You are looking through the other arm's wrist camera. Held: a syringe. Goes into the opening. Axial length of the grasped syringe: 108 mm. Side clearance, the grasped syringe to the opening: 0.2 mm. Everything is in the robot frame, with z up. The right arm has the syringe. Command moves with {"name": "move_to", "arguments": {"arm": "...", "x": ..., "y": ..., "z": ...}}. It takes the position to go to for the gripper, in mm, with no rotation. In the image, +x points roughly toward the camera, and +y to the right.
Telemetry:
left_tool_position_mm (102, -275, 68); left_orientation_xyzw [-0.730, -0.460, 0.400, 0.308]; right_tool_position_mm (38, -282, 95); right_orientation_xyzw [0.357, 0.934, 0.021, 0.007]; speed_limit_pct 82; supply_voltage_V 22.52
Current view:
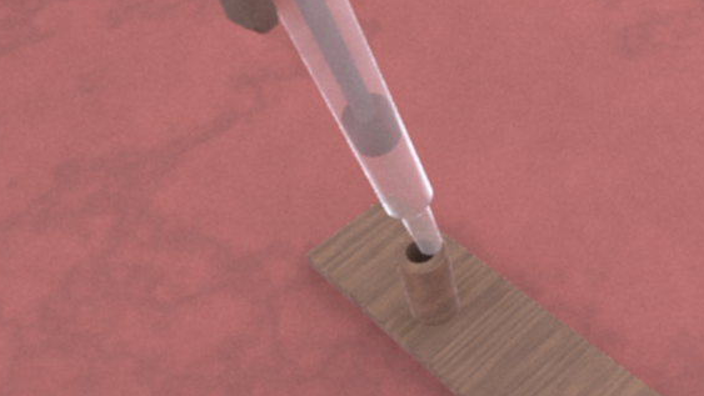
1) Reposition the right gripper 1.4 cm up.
{"name": "move_to", "arguments": {"arm": "right", "x": 38, "y": -282, "z": 109}}
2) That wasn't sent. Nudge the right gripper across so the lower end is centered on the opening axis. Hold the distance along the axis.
{"name": "move_to", "arguments": {"arm": "right", "x": 38, "y": -284, "z": 95}}
